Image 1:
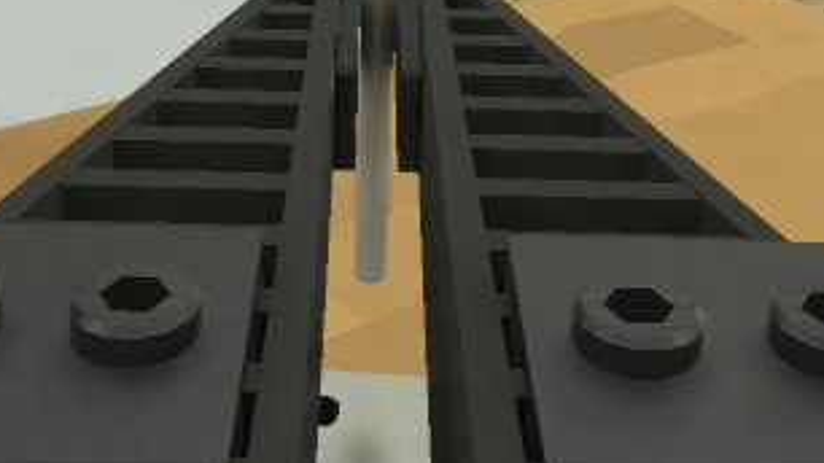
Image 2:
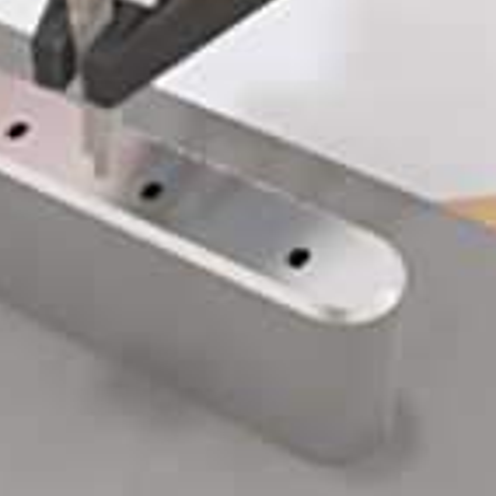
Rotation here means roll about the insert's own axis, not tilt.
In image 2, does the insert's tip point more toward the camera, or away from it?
away
